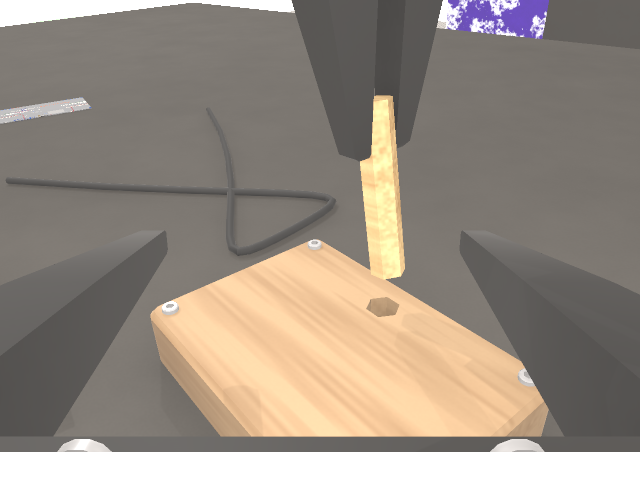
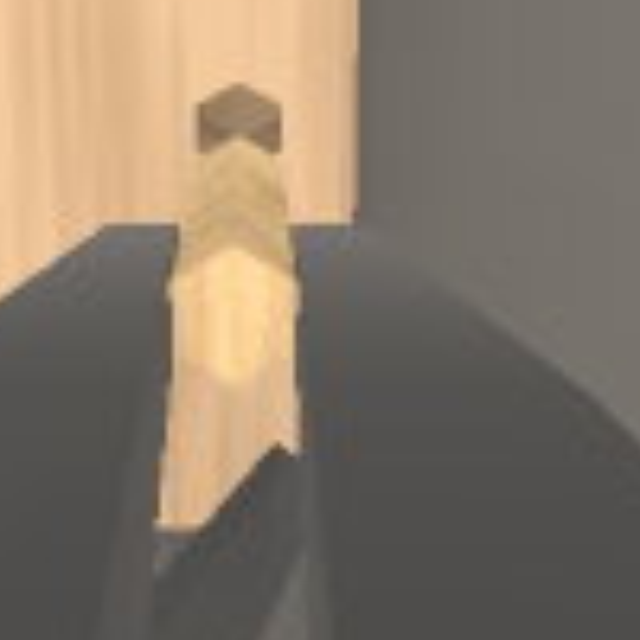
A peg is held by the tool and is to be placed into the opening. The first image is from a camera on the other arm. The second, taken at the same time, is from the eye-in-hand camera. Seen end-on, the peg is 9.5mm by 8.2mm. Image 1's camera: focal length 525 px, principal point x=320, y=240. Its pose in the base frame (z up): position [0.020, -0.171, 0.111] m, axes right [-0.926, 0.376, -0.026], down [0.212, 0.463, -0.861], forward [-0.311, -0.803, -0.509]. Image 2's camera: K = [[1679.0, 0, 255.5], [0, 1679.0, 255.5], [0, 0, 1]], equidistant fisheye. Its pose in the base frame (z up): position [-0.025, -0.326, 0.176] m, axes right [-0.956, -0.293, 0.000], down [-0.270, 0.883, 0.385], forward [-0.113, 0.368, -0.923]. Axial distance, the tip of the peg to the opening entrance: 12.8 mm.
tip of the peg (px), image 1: x=388, y=271
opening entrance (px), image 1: x=382, y=306
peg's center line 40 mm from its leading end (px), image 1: x=375, y=123
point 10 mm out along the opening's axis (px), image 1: x=384, y=277
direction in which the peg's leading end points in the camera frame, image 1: [0.13, 0.91, 0.39]
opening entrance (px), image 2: x=239, y=128
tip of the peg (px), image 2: x=238, y=186
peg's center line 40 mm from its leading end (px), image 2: x=234, y=294
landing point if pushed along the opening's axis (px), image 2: x=239, y=141
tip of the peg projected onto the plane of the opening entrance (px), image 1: x=386, y=309
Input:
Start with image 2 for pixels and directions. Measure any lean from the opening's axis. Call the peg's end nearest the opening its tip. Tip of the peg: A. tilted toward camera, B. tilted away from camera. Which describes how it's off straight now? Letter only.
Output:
B
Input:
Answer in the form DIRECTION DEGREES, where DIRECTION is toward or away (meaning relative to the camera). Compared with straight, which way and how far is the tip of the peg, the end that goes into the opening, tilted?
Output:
away 9
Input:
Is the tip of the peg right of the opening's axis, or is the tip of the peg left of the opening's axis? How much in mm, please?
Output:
right, 0.1 mm
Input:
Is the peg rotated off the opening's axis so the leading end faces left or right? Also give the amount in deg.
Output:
0°
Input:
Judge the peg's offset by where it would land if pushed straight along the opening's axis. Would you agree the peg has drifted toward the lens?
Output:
No
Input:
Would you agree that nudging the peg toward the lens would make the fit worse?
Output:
No
